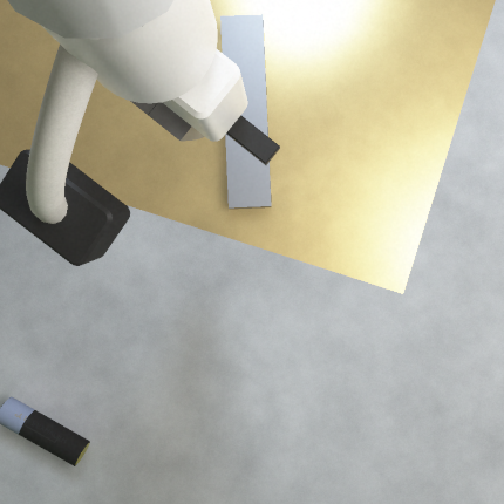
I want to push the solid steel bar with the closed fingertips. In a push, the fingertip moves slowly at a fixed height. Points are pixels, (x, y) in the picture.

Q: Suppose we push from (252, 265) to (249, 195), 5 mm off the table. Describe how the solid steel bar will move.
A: It slides along with almost no turn.
